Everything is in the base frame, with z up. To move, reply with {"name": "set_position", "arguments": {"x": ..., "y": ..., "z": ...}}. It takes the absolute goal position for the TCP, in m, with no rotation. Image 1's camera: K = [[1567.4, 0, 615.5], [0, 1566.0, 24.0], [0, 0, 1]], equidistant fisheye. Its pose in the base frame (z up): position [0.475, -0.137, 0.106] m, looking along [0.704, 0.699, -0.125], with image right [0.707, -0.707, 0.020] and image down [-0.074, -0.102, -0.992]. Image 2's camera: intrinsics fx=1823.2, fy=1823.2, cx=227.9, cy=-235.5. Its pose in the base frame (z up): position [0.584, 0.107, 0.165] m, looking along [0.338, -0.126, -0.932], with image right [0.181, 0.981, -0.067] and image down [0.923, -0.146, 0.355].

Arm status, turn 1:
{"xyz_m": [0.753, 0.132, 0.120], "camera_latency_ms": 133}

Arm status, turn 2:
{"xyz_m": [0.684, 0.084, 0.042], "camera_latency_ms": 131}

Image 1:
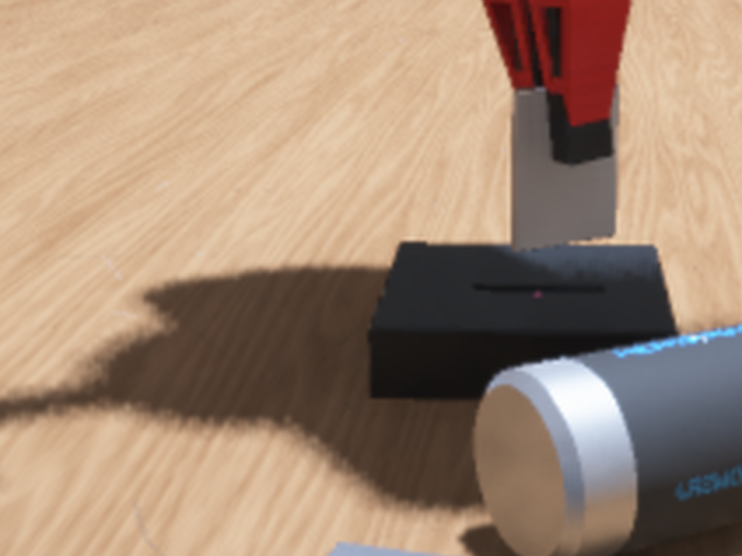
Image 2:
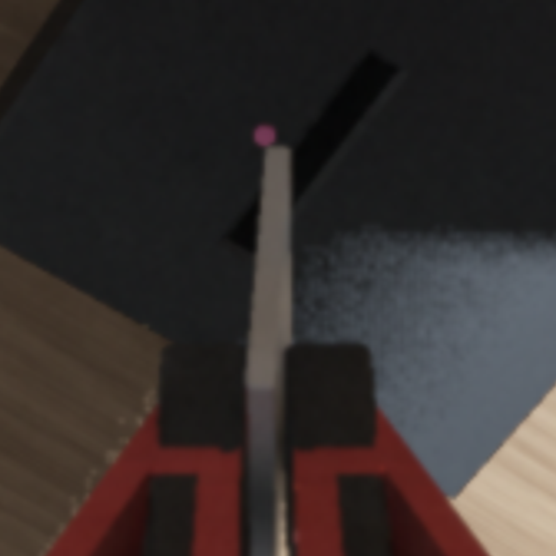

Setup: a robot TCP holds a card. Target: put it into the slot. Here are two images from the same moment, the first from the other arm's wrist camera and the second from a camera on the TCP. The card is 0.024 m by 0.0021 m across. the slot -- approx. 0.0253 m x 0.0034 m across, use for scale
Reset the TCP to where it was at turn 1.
{"name": "set_position", "arguments": {"x": 0.753, "y": 0.132, "z": 0.120}}

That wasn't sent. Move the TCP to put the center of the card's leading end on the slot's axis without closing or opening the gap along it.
{"name": "set_position", "arguments": {"x": 0.680, "y": 0.087, "z": 0.042}}

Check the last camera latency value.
131 ms
